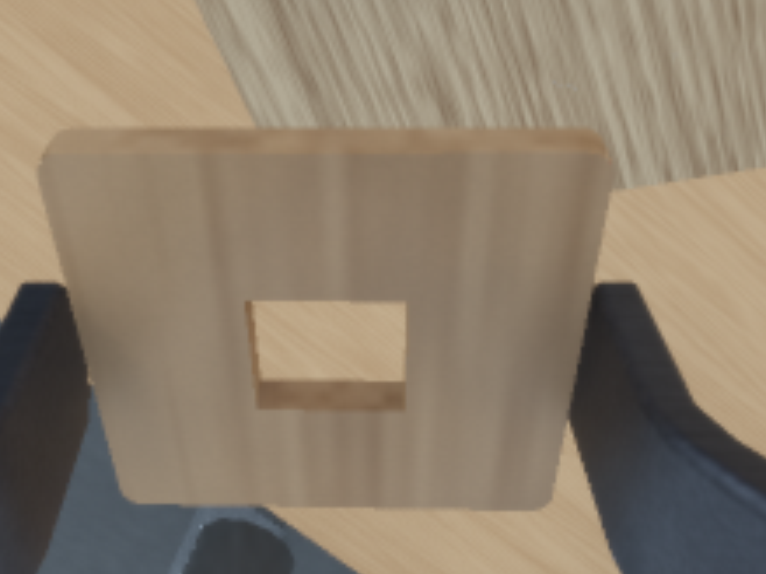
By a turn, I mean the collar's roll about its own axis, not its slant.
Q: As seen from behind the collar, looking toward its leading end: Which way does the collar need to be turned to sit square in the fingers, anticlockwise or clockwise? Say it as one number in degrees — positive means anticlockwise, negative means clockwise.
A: -2
